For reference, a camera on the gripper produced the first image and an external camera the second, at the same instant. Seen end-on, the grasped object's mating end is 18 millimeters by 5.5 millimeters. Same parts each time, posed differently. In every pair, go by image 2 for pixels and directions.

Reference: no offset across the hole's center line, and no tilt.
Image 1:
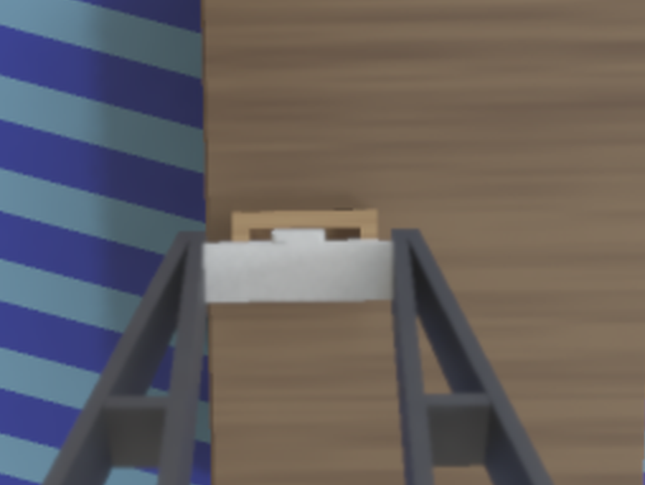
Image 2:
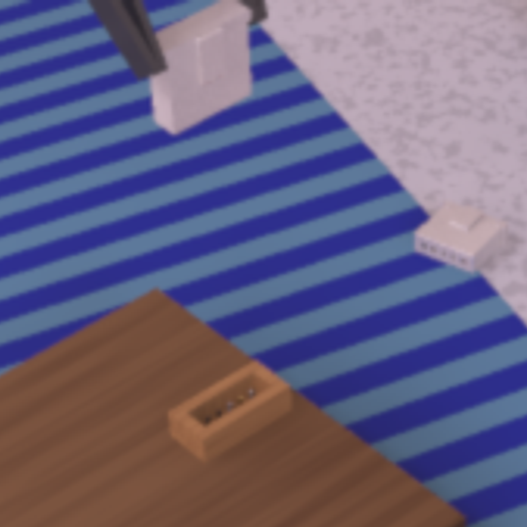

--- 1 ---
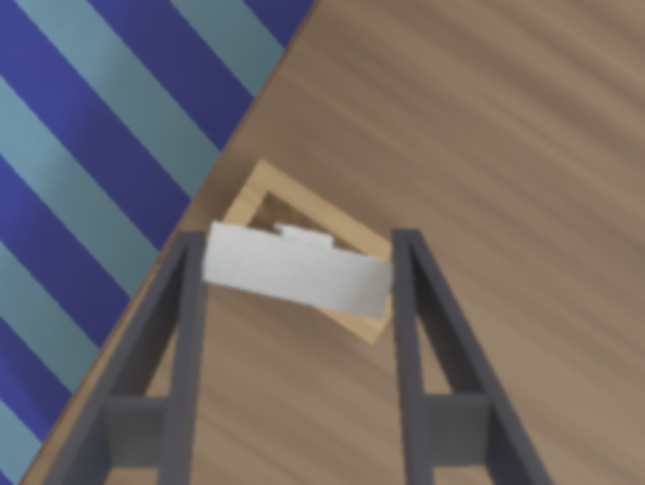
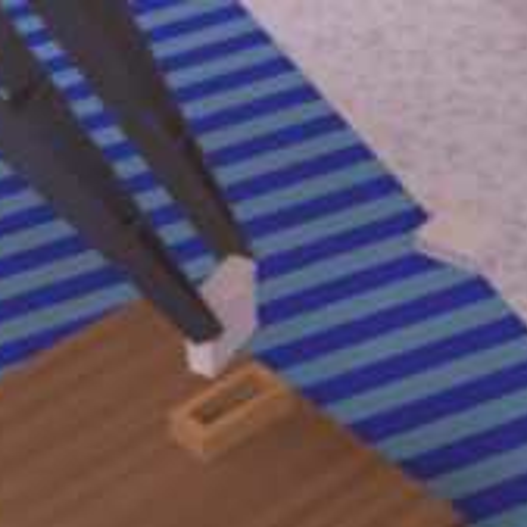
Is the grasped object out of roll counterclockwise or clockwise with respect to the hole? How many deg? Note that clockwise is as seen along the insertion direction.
20° counterclockwise
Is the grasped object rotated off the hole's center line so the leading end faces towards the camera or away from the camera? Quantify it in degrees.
0°
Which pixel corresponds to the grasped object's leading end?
[224, 349]
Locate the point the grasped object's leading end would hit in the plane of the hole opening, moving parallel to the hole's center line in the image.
[228, 392]
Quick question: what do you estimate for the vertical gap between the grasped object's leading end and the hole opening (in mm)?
11.6
